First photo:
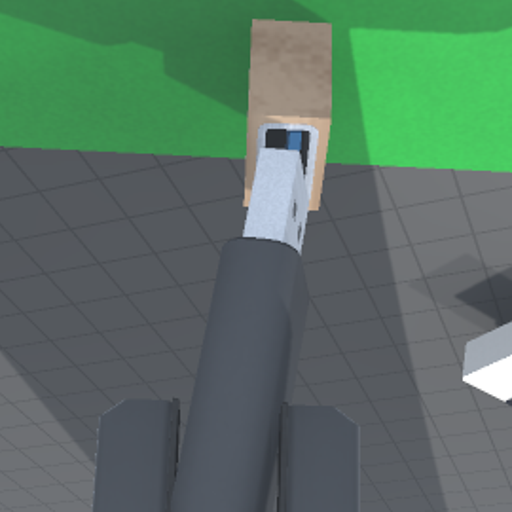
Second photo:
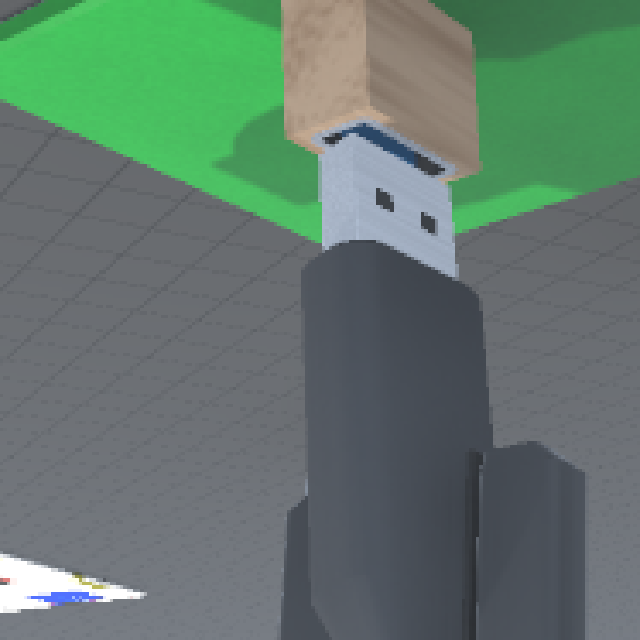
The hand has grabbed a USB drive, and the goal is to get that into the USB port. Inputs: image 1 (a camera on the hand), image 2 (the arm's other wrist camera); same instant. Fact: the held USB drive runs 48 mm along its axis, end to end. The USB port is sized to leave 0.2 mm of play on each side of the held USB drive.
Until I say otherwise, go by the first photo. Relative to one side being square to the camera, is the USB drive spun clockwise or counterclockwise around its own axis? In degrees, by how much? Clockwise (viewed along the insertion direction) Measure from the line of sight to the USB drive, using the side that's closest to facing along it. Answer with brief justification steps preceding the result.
Across its tip, its midline runs from [266, 173] to [305, 177]
Square to the camera, that would run from [266, 171] to [305, 179]
So it's rolled about 12° counterclockwise
Final answer: 12° counterclockwise
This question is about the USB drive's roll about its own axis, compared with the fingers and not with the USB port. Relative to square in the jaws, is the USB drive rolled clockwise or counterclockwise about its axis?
Counterclockwise
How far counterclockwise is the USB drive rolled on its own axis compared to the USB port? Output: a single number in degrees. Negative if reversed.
9
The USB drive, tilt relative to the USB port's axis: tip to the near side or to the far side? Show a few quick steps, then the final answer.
If it were straight, the USB drive would be seen about 52° from end-on
It's seen about 61° from end-on
Its back end leans 61 - 52 = 9° to the far side, so its tip points to the near side
Final answer: Near side
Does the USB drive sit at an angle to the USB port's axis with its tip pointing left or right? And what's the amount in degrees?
8° right
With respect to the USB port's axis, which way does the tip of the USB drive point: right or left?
Right
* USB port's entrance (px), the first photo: [285, 165]
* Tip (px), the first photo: [285, 175]
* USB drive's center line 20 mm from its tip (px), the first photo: [255, 335]
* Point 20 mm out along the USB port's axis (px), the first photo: [281, 313]
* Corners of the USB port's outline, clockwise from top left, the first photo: [266, 128], [310, 130], [302, 199], [261, 197]
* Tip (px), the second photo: [385, 170]
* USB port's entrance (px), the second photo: [385, 155]
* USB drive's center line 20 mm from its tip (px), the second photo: [397, 366]
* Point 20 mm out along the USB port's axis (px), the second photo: [395, 370]
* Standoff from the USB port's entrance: 1.5 mm
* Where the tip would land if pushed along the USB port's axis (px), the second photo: [384, 155]
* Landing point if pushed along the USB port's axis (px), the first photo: [286, 165]
